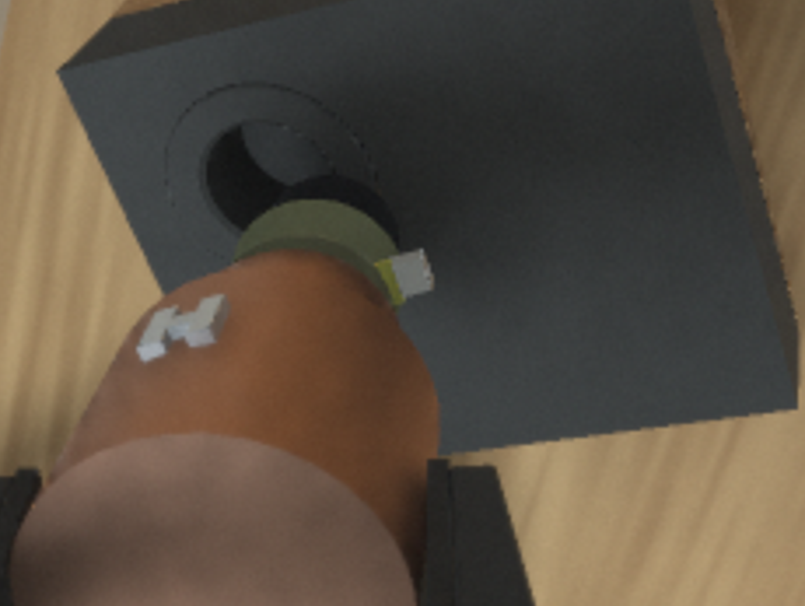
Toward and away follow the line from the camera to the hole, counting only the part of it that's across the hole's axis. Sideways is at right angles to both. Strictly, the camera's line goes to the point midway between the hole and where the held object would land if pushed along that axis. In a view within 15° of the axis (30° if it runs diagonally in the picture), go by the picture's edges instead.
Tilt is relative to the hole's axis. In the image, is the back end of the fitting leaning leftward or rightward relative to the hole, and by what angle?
Rightward, 4°
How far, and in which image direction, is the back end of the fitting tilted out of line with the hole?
4° to the right
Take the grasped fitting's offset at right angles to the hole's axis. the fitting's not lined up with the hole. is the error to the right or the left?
to the right
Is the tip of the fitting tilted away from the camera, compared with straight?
Yes
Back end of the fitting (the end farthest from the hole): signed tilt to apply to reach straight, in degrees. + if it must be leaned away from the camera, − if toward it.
11°
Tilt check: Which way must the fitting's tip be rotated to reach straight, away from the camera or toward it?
The tip must be rotated 11° toward the camera.
